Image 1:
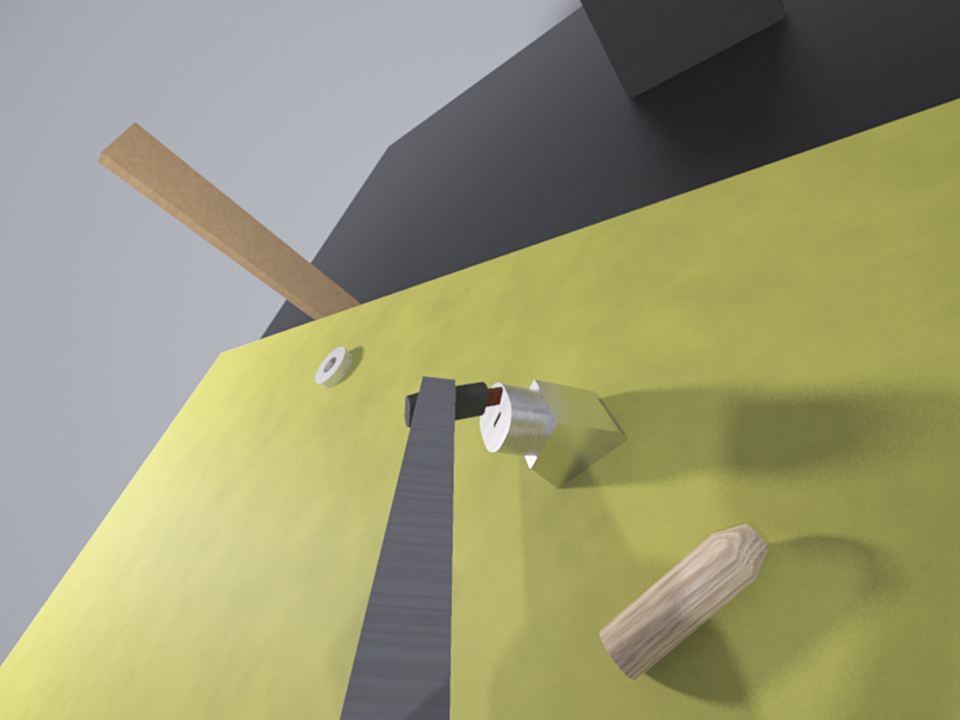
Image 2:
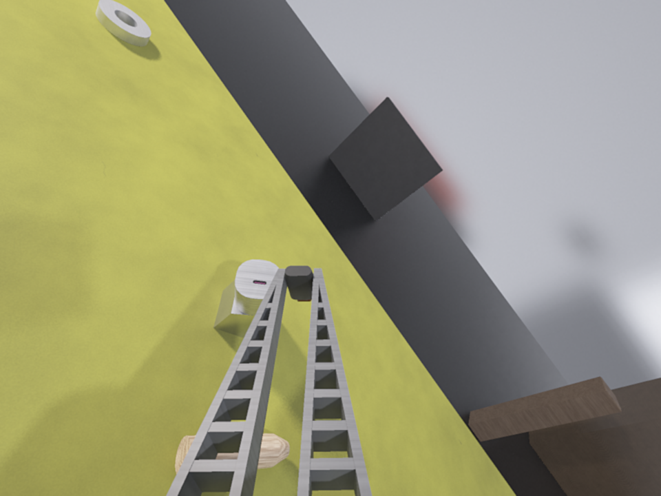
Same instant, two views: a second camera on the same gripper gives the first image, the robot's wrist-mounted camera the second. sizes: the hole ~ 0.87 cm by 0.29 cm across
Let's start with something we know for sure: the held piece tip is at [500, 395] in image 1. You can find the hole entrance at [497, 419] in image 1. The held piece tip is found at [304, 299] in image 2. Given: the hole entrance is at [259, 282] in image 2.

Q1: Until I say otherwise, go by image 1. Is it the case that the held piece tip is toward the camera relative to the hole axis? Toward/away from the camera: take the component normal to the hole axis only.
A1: Yes

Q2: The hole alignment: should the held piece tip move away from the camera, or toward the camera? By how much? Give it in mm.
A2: 32 mm away
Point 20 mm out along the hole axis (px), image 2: [262, 262]
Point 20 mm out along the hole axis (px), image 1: [455, 413]
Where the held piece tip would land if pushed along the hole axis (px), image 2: [300, 314]

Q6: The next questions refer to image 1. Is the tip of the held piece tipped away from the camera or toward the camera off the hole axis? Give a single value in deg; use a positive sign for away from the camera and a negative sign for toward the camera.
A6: 1

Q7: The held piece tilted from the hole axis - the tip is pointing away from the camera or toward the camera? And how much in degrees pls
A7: 1° away

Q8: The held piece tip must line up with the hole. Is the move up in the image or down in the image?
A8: Down

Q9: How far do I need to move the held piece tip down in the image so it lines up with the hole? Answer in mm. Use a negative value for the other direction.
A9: 10
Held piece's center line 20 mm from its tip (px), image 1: [450, 404]
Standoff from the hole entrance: 15 mm
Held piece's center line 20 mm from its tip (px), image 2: [301, 284]

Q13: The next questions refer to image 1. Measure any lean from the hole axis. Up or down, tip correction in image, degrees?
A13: Down 18°
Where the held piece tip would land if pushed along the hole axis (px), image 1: [536, 401]

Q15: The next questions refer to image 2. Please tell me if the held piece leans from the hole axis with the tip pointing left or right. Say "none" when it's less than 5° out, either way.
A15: Right
